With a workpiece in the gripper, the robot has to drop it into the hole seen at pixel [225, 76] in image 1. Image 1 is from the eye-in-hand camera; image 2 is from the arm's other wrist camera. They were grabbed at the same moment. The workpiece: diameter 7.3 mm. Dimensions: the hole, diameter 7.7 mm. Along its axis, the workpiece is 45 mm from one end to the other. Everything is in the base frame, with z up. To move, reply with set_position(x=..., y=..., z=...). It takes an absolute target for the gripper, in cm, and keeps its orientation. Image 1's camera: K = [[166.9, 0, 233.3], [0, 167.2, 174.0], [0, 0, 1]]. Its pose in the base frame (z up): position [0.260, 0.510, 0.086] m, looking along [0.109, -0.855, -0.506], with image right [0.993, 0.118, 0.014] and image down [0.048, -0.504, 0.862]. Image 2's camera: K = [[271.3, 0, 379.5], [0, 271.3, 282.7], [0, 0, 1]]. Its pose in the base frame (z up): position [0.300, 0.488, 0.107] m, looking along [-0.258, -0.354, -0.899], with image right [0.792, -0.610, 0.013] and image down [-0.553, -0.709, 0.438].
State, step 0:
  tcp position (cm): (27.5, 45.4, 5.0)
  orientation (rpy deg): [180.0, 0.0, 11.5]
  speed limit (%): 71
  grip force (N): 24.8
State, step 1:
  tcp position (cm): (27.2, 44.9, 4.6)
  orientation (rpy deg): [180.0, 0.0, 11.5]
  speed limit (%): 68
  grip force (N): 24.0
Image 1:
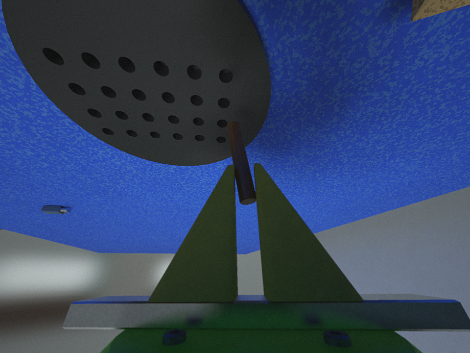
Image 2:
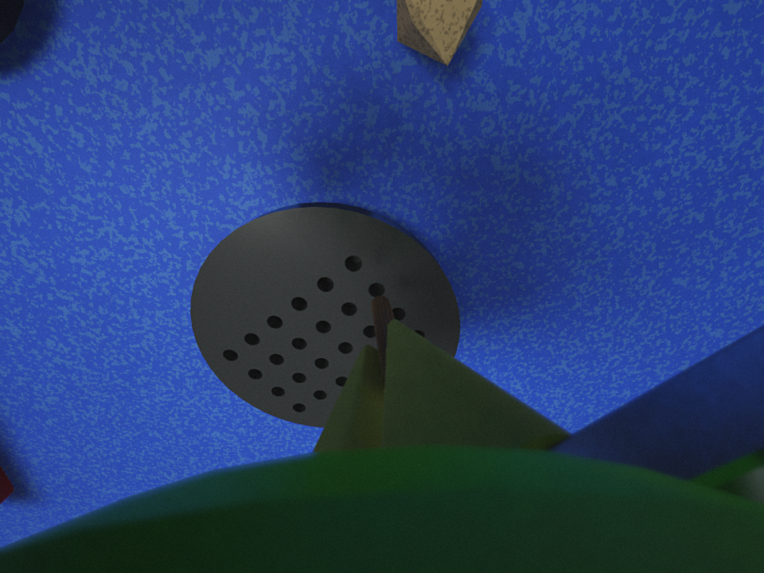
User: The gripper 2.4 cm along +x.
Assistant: set_position(x=29.6, y=44.9, z=4.6)
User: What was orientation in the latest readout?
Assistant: [180.0, 0.0, 11.5]
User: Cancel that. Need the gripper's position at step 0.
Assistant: (27.5, 45.4, 5.0)
